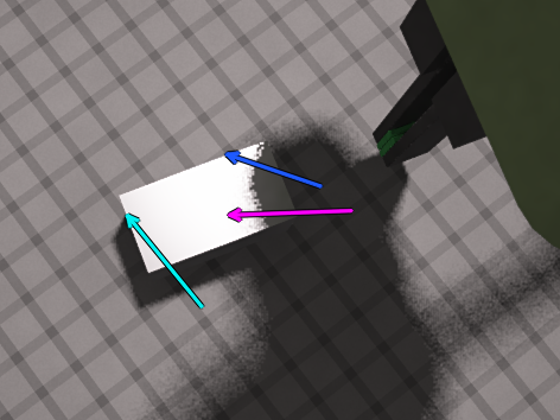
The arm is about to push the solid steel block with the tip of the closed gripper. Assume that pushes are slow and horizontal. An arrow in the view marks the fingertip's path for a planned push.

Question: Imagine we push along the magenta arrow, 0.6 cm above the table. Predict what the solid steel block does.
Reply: It slides along with almost no turn.
